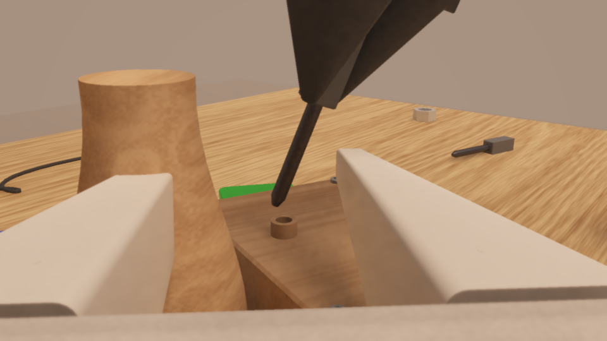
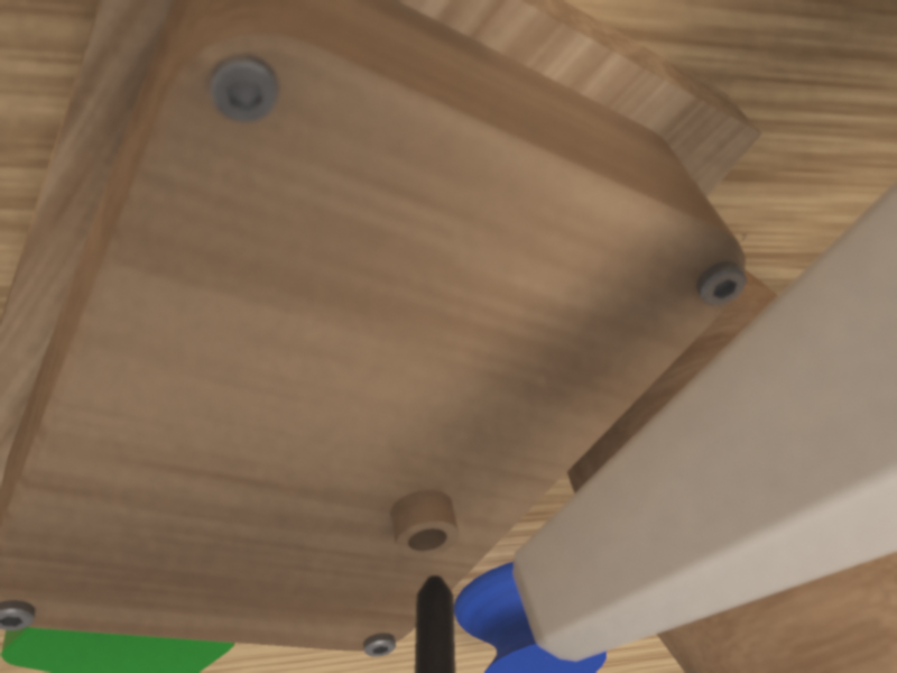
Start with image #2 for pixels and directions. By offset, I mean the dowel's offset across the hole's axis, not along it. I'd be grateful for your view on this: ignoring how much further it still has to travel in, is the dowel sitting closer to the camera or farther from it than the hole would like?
farther
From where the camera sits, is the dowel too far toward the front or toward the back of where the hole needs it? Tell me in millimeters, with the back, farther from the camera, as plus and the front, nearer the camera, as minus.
+3.5 mm
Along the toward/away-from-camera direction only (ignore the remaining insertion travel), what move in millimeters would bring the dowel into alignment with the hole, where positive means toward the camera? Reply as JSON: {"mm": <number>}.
{"mm": 3.5}
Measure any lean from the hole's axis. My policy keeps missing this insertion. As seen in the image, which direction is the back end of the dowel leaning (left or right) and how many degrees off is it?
Left, 8 degrees
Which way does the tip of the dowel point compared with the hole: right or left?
Right
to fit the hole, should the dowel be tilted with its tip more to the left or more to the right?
left
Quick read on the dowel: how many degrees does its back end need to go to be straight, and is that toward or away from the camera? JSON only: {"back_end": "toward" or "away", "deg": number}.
{"back_end": "away", "deg": 19}
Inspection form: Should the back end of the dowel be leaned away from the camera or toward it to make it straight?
The back end should be leaned 19° away from the camera.
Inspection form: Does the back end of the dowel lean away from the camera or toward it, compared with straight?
The back end leans 19° toward the camera.
